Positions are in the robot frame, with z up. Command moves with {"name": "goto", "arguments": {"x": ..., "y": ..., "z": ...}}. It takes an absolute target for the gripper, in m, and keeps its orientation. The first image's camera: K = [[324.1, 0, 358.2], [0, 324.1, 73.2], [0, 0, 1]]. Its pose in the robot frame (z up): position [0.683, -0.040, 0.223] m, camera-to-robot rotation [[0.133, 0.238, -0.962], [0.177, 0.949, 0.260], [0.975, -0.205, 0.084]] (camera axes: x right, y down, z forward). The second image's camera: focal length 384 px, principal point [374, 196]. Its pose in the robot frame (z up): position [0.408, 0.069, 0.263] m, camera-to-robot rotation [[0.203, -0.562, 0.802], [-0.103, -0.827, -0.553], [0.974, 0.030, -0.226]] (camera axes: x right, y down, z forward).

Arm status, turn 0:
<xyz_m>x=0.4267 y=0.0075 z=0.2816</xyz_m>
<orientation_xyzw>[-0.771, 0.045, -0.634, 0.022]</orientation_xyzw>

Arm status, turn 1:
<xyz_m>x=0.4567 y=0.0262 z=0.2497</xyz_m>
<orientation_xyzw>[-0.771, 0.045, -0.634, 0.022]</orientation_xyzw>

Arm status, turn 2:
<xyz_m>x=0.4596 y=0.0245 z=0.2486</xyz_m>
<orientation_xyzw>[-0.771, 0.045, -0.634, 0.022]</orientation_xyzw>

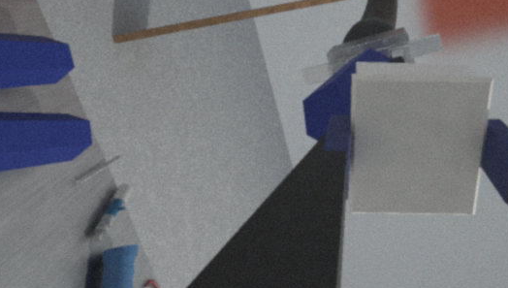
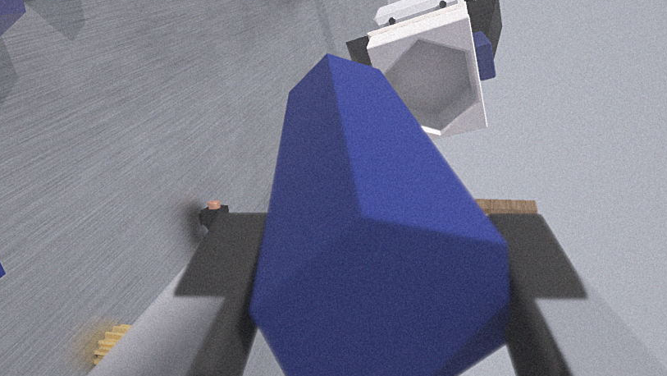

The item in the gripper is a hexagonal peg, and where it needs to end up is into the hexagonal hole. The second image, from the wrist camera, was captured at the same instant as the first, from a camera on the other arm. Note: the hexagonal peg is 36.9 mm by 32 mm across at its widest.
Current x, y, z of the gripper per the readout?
x=0.4596 y=0.0245 z=0.2486
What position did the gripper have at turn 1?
x=0.4567 y=0.0262 z=0.2497
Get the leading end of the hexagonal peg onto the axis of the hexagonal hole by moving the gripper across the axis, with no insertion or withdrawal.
{"name": "goto", "arguments": {"x": 0.4636, "y": 0.0180, "z": 0.2805}}
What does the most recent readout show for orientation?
[-0.771, 0.045, -0.634, 0.022]
